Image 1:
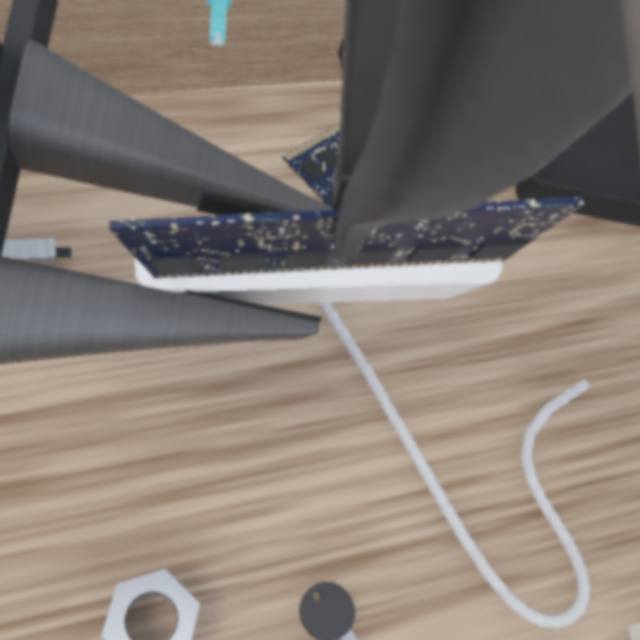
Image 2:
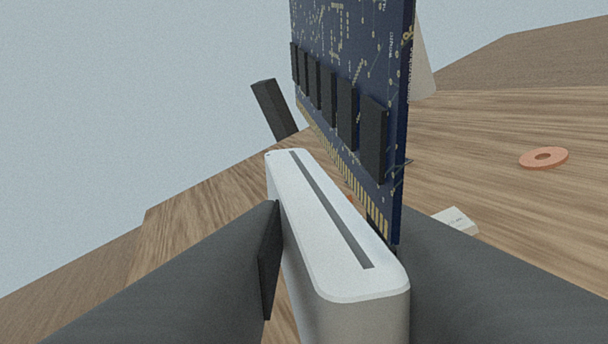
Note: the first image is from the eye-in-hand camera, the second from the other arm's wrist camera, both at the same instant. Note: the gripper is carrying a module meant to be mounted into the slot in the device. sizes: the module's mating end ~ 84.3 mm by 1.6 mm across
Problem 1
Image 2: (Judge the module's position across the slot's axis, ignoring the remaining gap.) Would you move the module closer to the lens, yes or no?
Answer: No

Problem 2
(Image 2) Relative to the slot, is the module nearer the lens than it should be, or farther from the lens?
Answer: Nearer

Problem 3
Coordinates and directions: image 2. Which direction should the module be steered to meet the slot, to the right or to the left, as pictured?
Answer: It should be steered to the left.

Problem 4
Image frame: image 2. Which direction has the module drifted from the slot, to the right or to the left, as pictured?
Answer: It has drifted to the right.

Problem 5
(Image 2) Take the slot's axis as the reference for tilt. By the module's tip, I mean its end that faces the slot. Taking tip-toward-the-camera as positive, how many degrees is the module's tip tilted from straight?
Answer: -8 degrees

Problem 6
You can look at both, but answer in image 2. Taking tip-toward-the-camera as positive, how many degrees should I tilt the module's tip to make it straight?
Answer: 8 degrees

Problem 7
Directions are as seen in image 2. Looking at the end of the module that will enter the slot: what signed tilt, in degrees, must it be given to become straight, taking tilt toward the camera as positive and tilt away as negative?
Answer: 8°
